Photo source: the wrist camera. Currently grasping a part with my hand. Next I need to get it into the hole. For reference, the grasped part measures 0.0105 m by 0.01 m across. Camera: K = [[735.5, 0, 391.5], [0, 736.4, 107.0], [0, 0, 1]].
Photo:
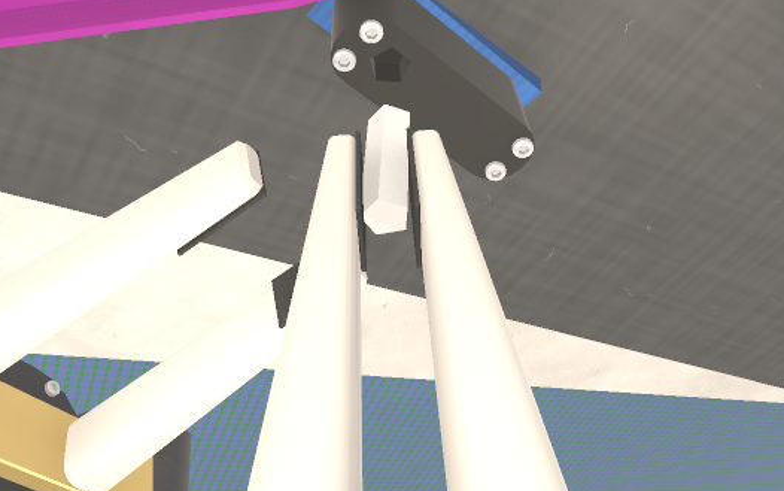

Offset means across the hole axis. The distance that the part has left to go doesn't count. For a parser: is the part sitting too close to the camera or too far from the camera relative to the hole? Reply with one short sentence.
It is too far from the camera.
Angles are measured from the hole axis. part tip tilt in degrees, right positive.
5
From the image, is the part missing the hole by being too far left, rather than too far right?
Yes
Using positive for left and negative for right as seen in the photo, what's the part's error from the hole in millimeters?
+0.9 mm
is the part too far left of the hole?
yes
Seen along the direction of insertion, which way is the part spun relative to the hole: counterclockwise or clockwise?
It's spun counterclockwise.
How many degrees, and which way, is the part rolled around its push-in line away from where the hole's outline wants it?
21° counterclockwise.
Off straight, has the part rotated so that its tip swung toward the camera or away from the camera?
Toward the camera
